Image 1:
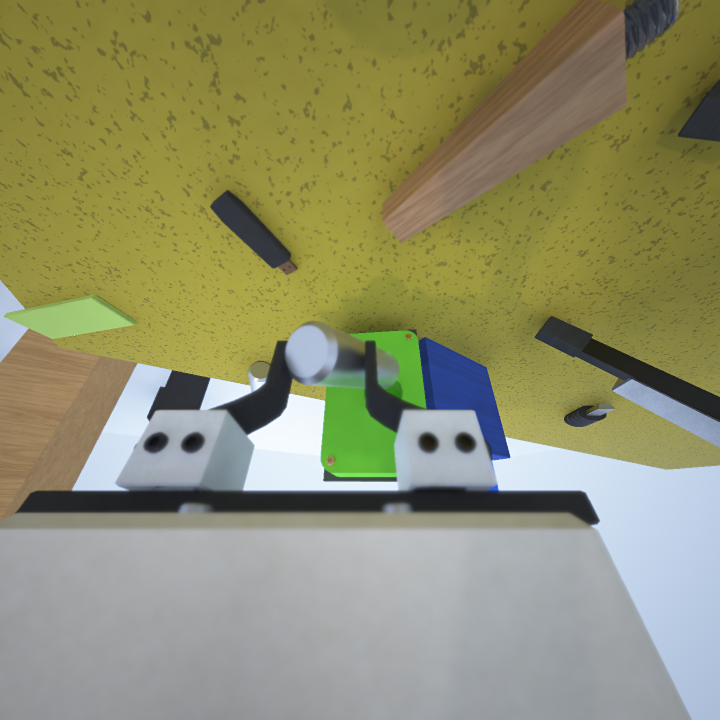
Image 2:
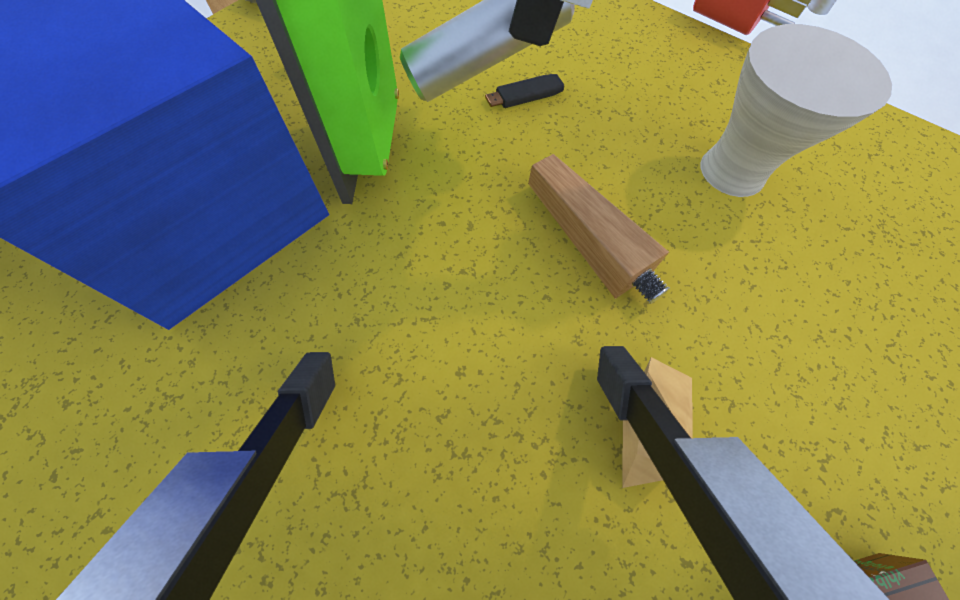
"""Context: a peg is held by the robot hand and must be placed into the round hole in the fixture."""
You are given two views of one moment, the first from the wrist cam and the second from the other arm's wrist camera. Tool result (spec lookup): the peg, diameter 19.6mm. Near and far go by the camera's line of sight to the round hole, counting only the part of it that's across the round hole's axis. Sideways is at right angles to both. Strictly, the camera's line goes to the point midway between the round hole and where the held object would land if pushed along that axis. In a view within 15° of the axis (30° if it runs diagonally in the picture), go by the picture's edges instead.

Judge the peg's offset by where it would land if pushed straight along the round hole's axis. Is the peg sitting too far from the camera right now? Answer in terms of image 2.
Yes

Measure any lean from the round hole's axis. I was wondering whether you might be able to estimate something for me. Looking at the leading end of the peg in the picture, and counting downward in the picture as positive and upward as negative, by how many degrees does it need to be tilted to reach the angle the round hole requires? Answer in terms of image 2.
-28.3°

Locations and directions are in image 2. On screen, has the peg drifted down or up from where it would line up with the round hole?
Down
